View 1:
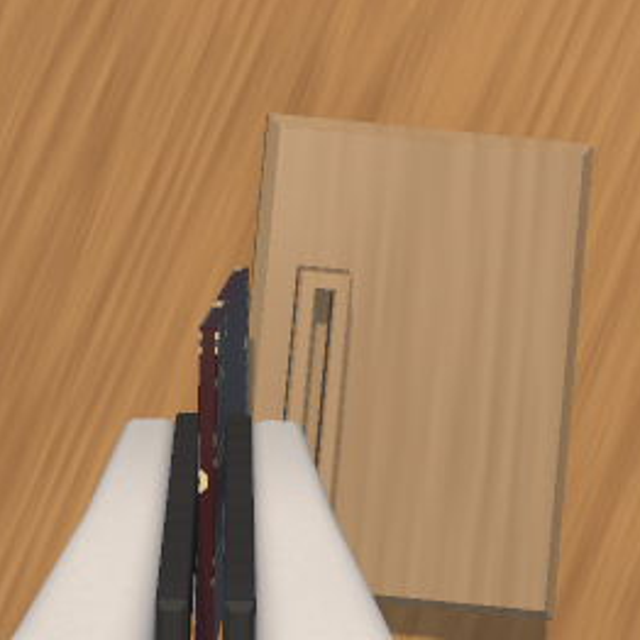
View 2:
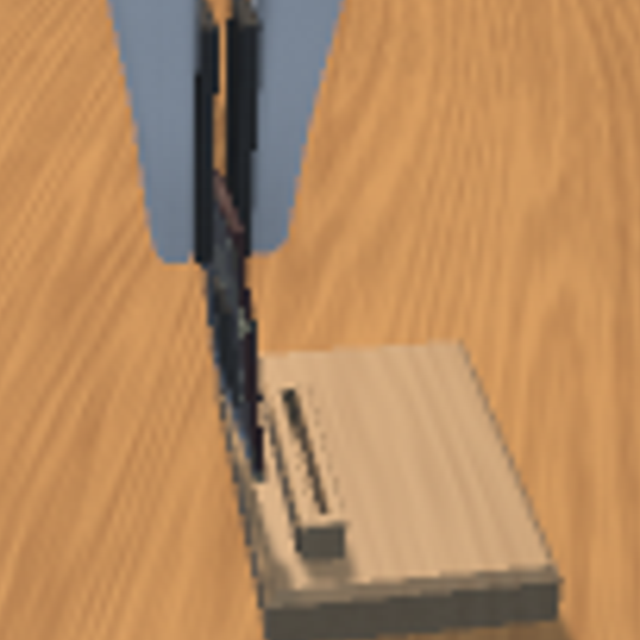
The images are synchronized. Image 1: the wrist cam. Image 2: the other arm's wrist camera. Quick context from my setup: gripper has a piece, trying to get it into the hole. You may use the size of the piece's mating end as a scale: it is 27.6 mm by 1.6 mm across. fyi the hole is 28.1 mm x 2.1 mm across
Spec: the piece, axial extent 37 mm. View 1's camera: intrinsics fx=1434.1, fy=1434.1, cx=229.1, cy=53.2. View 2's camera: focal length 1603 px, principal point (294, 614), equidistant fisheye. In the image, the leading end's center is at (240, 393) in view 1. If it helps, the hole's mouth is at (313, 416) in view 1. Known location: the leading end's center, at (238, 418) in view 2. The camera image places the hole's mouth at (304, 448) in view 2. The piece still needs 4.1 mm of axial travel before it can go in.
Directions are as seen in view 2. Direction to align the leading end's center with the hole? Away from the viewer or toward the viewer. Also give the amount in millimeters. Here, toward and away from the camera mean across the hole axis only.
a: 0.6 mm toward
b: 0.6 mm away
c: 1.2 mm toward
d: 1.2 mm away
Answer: c
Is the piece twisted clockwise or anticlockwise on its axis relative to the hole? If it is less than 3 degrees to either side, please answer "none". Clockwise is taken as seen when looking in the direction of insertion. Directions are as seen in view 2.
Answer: Anticlockwise
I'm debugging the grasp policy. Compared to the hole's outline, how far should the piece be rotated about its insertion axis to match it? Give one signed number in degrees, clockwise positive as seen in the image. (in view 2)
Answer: 5°
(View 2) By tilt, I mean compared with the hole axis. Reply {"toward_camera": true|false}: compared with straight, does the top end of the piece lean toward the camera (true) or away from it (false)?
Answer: {"toward_camera": true}
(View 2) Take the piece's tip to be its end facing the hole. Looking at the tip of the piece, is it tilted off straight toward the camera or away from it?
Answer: Away
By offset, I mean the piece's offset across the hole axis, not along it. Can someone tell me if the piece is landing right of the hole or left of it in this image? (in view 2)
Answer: It's landing left of it.
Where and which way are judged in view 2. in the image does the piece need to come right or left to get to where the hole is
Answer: right
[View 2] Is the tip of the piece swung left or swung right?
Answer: It's swung right.
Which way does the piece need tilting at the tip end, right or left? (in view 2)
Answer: Left
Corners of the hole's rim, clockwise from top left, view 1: (316, 290), (334, 292), (311, 542), (292, 540)
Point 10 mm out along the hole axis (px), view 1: (318, 435)
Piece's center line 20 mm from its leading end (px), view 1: (224, 439)
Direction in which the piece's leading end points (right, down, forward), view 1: [0.09, 0.01, 1.00]
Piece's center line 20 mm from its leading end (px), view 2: (225, 294)
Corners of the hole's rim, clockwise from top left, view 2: (281, 389), (295, 388), (329, 514), (313, 515)
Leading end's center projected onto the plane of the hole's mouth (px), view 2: (238, 442)
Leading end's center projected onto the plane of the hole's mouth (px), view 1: (240, 386)
